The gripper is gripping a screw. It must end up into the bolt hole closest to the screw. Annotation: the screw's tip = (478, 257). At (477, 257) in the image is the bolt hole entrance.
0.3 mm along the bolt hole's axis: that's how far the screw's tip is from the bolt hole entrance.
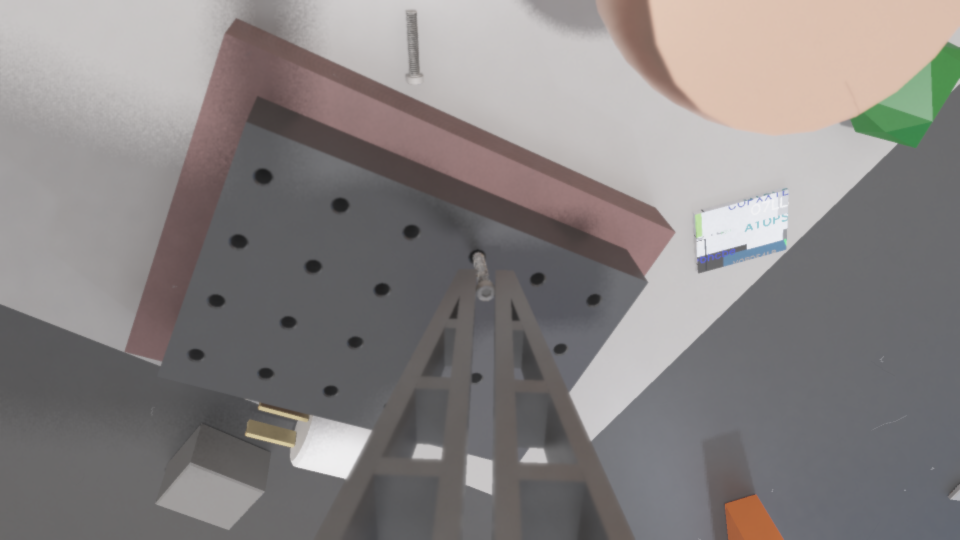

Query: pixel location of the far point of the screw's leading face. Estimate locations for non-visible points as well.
(479, 262)
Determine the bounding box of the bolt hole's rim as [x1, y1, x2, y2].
[469, 250, 484, 263]
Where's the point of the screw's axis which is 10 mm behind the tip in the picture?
(482, 275)
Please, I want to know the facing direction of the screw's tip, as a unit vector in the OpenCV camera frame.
[-0.11, -0.48, 0.87]
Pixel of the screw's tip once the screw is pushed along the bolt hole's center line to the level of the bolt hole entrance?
(478, 256)
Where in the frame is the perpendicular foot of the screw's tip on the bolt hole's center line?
(477, 257)
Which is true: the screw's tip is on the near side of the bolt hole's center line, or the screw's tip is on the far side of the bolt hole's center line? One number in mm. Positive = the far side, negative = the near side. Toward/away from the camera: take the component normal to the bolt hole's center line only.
0.1
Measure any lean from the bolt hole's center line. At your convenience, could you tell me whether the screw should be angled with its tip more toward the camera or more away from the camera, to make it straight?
Toward
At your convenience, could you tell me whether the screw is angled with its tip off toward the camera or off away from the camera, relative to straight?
Away
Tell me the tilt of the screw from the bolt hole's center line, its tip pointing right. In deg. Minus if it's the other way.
2
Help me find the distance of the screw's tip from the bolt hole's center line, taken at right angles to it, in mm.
0.3 mm
